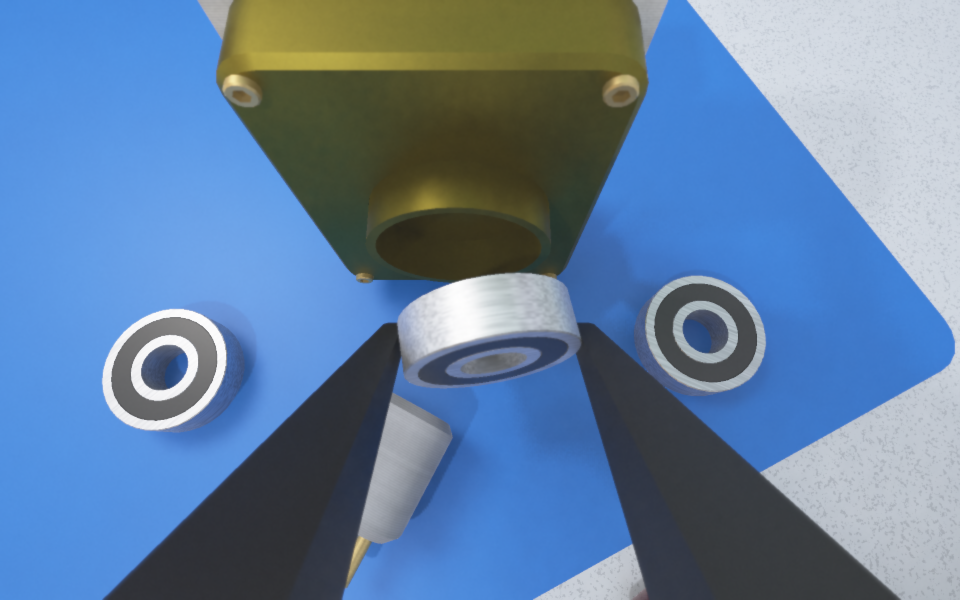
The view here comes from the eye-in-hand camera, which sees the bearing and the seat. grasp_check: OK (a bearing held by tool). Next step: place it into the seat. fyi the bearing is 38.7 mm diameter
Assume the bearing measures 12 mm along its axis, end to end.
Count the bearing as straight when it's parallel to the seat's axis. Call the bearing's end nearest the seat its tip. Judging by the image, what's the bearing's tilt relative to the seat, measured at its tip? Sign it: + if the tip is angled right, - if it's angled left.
-10.1°
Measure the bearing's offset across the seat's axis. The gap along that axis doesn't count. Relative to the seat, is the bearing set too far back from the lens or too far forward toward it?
Too far forward toward the lens, 1.2 mm.
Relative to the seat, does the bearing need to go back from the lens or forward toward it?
Back from the lens, 1.2 mm.
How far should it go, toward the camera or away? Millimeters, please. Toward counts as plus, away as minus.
-1.2 mm
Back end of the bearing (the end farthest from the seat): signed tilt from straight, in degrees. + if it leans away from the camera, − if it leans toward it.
-5.0°
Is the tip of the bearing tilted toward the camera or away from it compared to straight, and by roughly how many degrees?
Away from the camera, 5.0°
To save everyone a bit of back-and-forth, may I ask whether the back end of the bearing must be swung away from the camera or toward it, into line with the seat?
Away
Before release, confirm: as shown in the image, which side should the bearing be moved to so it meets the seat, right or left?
Left
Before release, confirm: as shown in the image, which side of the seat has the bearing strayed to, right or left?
Right
